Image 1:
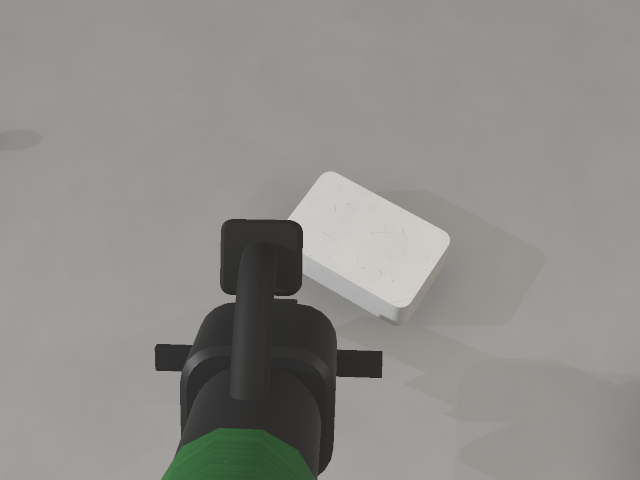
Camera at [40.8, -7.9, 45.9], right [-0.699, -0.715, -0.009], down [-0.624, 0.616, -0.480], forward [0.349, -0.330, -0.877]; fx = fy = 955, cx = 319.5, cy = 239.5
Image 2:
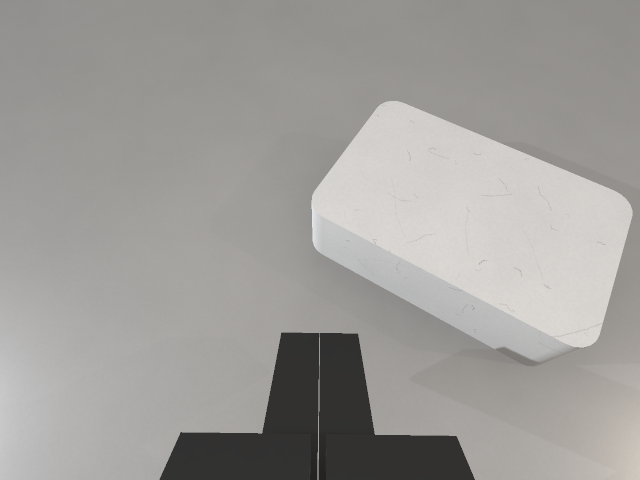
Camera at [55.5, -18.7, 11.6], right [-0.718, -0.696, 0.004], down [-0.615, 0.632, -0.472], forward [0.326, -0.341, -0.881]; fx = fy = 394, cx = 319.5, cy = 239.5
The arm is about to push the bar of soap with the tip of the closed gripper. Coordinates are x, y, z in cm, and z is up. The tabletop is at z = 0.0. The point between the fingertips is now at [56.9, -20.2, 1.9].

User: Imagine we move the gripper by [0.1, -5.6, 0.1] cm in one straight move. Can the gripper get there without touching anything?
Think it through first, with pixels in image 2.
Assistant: Path of the gripper's tip: [319, 352] to [451, 207]
Height above the table: 1.9 cm to 2.0 cm
After 2.5 cm, a finger hits the bar of soap at [417, 264].
Answer: No

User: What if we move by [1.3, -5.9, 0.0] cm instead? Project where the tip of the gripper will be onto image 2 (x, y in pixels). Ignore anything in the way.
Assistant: [422, 180]

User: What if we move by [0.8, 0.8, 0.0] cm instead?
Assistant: [272, 353]

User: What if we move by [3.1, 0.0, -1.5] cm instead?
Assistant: [244, 289]
